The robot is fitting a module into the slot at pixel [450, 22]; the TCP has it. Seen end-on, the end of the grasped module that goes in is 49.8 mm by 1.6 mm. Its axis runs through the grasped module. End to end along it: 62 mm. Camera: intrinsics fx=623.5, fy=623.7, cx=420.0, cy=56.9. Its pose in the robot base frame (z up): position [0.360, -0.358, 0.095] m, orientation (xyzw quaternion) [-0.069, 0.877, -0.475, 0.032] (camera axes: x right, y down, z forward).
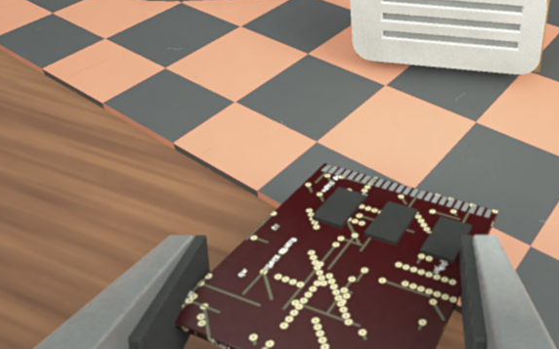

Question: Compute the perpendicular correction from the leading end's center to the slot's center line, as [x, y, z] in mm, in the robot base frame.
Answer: [-2.3, 0.0, 5.3]
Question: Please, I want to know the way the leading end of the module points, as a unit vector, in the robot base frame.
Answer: [-0.22, -0.95, -0.20]
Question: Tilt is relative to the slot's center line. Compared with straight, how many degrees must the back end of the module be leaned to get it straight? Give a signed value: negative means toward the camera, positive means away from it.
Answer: +9°
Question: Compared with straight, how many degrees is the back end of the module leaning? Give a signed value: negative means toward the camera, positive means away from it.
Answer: -9°
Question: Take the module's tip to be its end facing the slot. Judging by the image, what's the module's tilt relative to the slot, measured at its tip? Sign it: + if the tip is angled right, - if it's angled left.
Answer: 15°
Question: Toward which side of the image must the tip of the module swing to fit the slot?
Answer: Left
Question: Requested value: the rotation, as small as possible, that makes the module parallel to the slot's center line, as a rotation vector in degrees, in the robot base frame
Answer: [-11, 0, 13]
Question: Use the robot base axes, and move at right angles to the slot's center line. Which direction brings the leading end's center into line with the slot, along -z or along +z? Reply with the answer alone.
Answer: +z
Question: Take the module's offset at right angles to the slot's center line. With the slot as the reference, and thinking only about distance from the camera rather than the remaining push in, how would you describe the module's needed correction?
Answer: Closer to the camera
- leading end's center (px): (407, 188)
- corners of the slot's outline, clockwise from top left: (382, 13), (520, 25), (519, 31), (382, 20)
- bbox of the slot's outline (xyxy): [382, 13, 520, 31]
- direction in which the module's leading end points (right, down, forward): [0.36, -0.33, 0.87]
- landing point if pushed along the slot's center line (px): (443, 34)
